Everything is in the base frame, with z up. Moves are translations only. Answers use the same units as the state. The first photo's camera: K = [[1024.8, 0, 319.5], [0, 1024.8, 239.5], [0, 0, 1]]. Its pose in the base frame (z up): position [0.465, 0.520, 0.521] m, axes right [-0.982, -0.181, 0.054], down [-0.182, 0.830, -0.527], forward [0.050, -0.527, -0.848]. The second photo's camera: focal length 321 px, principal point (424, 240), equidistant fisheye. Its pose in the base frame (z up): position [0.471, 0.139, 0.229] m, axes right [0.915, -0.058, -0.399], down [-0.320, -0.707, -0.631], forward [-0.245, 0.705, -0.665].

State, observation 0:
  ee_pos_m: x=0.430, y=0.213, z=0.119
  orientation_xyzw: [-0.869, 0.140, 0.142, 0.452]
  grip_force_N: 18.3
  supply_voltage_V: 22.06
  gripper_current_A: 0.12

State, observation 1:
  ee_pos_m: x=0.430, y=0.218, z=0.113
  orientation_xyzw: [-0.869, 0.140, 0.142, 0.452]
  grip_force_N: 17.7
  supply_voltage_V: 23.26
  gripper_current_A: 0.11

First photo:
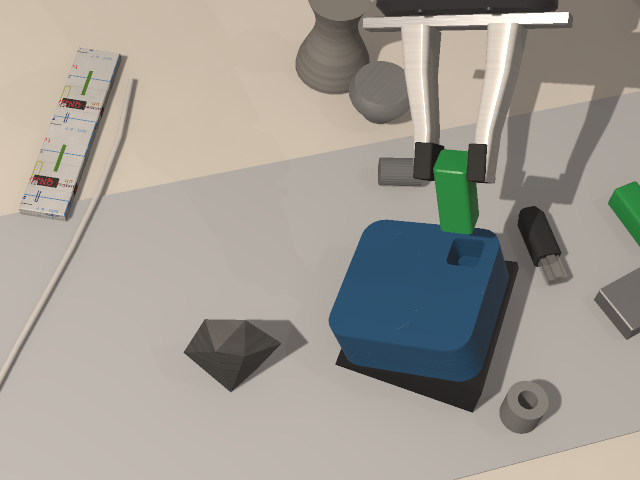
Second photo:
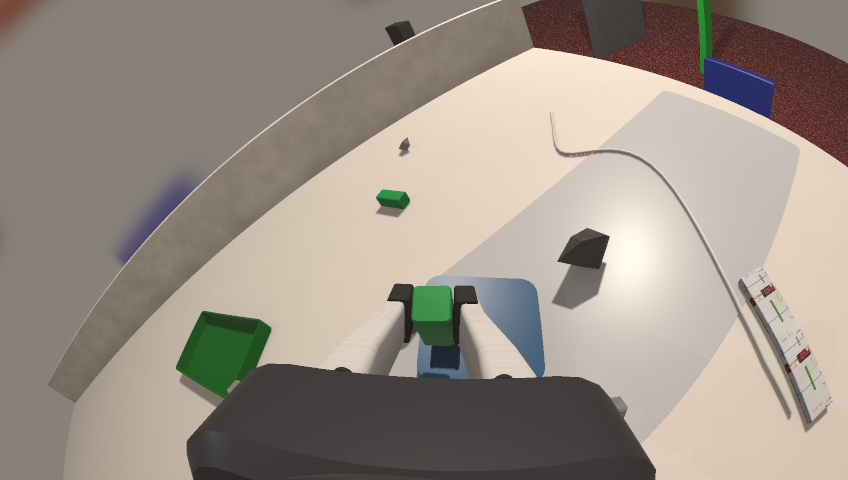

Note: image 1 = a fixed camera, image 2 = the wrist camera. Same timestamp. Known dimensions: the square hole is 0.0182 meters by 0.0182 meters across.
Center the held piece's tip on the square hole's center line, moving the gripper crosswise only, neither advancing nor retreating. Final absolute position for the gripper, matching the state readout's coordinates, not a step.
x=0.433, y=0.214, z=0.111
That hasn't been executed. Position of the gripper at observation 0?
x=0.430, y=0.213, z=0.119
